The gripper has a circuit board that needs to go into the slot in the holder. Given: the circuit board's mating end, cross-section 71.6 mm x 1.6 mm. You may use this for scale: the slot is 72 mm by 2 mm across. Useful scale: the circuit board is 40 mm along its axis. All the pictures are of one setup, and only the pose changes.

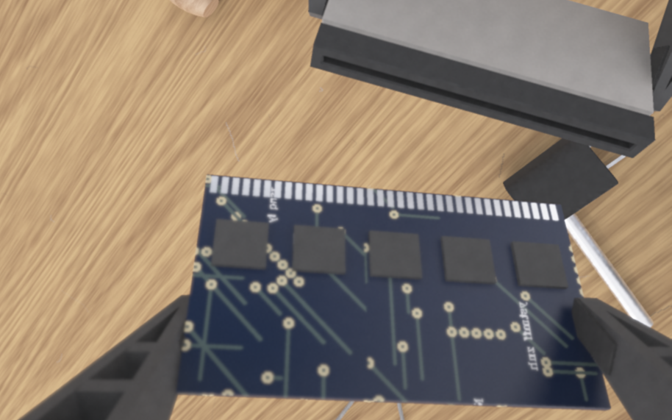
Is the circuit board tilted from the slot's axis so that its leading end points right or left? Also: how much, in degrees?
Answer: Left, 14°

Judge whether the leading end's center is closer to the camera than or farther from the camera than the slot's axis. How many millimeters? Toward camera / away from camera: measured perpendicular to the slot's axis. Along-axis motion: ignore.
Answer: Closer, 3.6 mm

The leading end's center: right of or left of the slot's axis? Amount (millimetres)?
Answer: Left, 14.6 mm

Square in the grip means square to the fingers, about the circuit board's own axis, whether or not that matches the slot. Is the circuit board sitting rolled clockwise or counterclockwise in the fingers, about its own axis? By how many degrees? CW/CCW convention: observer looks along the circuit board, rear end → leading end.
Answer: Clockwise, 9°

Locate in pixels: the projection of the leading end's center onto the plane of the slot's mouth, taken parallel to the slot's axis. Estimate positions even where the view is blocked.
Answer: (413, 84)

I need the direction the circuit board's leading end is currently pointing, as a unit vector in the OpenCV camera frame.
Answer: [0.01, -0.87, 0.49]

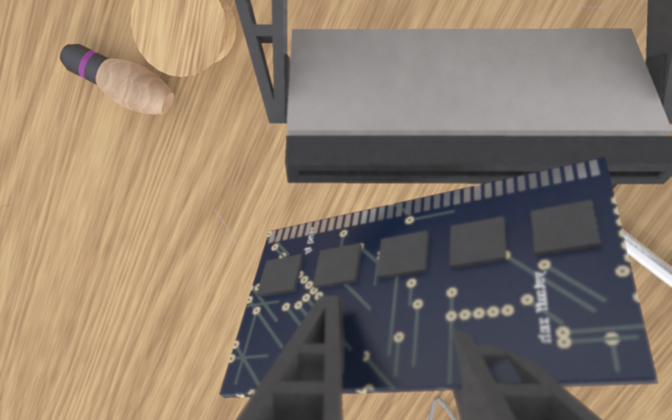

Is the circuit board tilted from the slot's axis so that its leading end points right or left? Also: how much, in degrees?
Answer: Right, 7°

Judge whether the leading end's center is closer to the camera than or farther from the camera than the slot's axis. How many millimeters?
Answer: Farther, 1.4 mm

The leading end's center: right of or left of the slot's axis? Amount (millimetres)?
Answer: Left, 13.9 mm

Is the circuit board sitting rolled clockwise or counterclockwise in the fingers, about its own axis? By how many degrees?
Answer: Counterclockwise, 29°

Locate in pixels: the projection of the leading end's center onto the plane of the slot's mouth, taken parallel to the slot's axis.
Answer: (410, 187)

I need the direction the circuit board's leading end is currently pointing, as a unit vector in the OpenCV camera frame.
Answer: [0.18, -0.76, 0.63]

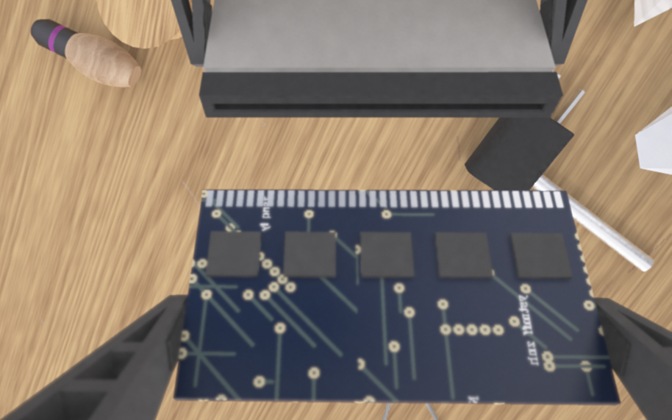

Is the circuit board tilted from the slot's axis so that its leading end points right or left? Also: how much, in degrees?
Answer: 0°

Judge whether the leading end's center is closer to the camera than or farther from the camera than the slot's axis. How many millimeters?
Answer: 0.0 mm

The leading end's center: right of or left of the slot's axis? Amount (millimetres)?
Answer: 0.0 mm

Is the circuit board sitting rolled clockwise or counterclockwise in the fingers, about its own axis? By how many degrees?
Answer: 0°

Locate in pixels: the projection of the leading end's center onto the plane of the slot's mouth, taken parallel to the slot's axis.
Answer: (378, 108)

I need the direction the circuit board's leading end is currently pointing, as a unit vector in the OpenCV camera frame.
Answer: [0.01, -0.87, 0.49]

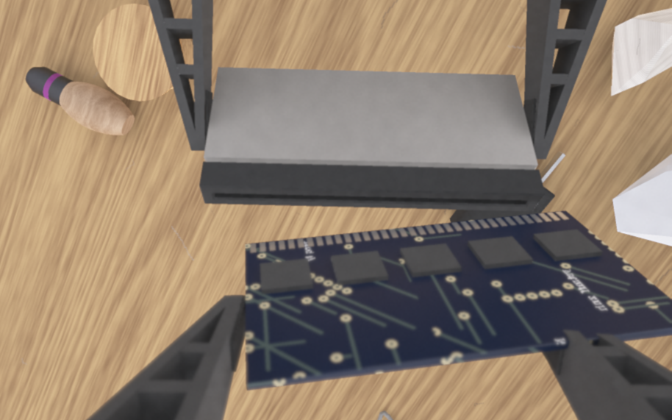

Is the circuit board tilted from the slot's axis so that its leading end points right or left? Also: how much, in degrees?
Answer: Left, 12°

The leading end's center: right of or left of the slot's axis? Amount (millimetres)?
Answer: Right, 8.1 mm

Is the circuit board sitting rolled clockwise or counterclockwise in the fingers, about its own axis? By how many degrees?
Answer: Counterclockwise, 2°

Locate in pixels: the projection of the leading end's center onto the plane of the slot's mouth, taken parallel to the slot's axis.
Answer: (406, 197)

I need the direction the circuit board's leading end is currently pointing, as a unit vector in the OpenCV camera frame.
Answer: [-0.13, -0.45, 0.89]

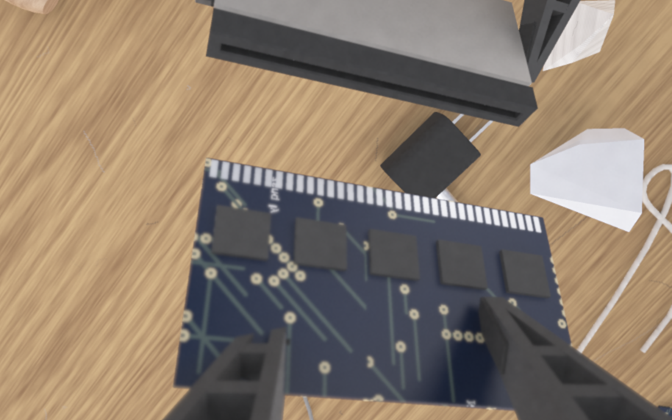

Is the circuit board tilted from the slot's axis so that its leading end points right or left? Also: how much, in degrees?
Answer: 0°

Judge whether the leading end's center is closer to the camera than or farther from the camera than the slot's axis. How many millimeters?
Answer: 0.0 mm

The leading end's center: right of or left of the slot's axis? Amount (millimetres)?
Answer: 0.0 mm

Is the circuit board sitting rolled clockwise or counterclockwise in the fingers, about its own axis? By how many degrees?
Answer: Clockwise, 18°

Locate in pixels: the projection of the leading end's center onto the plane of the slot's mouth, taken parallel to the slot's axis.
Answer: (381, 85)

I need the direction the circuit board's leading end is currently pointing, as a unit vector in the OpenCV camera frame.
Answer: [0.01, -0.87, 0.49]

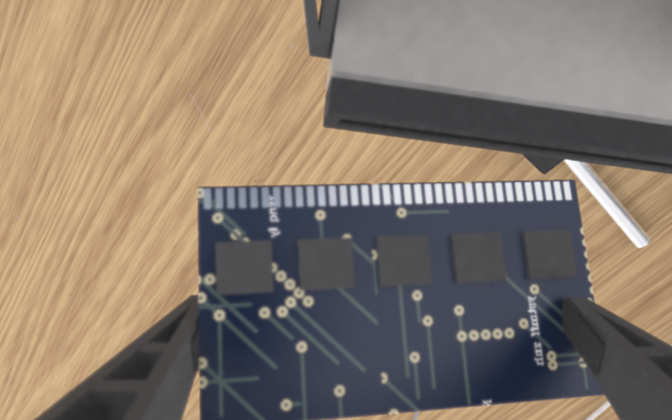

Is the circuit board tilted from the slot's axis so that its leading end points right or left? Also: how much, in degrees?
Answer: Left, 7°

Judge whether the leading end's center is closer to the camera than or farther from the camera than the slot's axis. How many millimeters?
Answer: Closer, 8.2 mm

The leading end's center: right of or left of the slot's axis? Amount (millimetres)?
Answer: Left, 23.1 mm

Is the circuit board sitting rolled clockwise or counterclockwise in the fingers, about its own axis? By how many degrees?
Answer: Clockwise, 9°

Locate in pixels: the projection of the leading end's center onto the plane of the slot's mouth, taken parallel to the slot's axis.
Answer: (398, 132)

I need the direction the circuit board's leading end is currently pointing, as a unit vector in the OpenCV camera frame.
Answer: [-0.06, -0.98, 0.20]

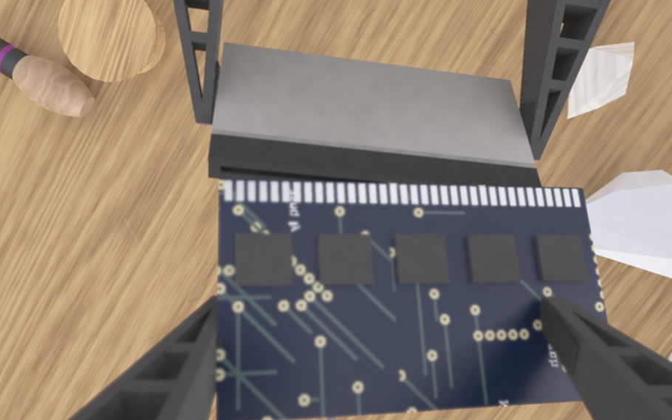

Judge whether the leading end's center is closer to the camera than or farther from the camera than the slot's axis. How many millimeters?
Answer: Closer, 16.8 mm

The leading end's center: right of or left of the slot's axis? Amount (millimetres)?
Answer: Right, 6.8 mm

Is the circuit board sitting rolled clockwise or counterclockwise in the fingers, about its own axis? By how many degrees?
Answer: Clockwise, 12°

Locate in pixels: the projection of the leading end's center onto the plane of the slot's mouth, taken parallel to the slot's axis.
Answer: (405, 133)

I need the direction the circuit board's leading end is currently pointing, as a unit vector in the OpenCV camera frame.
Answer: [-0.04, -0.96, 0.27]

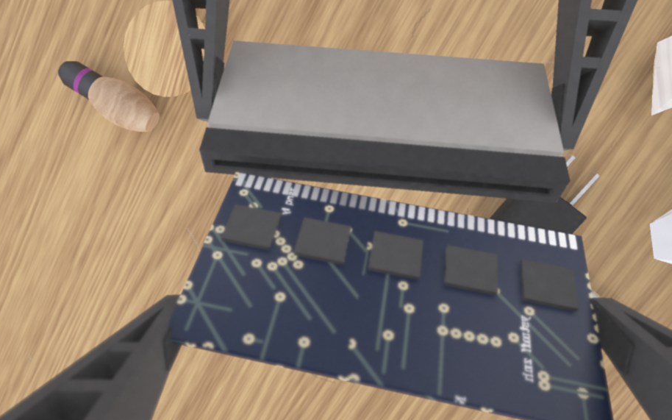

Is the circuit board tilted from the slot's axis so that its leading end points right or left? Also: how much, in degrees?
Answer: Right, 5°

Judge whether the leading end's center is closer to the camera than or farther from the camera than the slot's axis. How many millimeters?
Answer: Farther, 0.9 mm

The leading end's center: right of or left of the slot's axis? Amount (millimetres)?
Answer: Right, 5.1 mm

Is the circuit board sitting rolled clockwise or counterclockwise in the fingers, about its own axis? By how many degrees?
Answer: Clockwise, 4°

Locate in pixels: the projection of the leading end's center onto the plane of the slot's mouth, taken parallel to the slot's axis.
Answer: (403, 181)

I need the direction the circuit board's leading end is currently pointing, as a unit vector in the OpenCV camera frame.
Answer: [0.20, -0.72, 0.66]
